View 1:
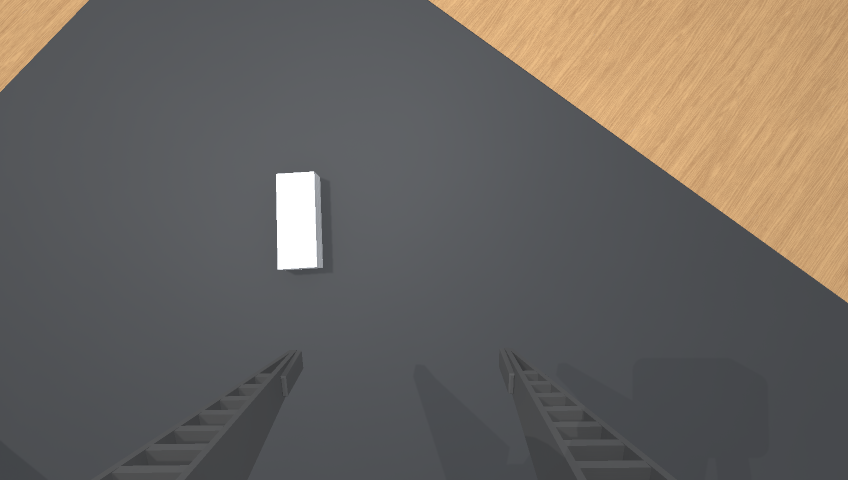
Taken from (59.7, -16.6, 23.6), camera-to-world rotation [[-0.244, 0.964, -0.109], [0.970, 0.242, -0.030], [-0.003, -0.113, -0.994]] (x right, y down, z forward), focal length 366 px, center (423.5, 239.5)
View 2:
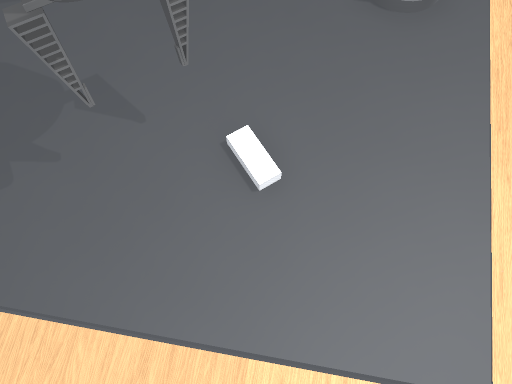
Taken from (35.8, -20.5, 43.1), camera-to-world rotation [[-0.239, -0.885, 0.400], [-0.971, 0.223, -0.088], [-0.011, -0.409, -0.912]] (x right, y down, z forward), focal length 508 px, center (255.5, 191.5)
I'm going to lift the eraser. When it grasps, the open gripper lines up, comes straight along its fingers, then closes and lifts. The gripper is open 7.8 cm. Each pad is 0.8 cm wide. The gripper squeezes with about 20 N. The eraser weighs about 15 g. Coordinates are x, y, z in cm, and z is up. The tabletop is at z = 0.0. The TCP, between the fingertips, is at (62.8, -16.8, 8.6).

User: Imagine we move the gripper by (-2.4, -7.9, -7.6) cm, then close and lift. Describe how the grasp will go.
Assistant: It's held firmly, and lifts cleanly.
